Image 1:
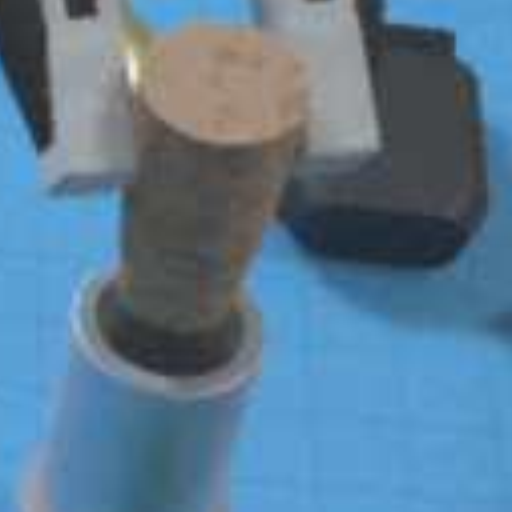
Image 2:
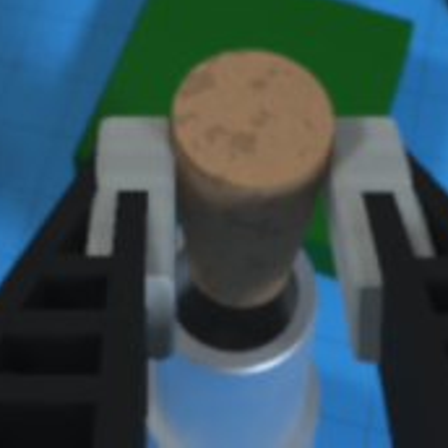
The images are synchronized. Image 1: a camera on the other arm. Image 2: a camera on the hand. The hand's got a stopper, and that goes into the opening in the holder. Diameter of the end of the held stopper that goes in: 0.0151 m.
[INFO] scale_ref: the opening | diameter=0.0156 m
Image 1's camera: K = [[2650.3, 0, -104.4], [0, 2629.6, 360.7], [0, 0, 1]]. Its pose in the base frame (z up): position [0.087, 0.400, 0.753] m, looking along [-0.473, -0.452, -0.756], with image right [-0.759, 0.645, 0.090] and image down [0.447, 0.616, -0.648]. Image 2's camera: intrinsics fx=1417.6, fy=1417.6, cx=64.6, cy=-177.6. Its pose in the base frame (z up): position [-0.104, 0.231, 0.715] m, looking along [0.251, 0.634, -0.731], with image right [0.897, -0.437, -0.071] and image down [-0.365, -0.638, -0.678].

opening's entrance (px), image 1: (170, 320)
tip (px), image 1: (176, 286)
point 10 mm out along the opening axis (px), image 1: (187, 254)
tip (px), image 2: (238, 258)
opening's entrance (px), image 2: (232, 288)
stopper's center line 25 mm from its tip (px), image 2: (250, 140)
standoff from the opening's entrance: 0.006 m
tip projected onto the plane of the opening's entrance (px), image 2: (237, 282)
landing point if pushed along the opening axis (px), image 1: (166, 326)

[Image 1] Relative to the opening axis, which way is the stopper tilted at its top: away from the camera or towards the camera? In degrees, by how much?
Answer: towards, 2.6 degrees

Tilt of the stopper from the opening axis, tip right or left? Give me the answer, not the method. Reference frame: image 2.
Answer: left

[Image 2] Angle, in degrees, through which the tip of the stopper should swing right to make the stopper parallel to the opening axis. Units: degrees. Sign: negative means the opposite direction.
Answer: 1.6
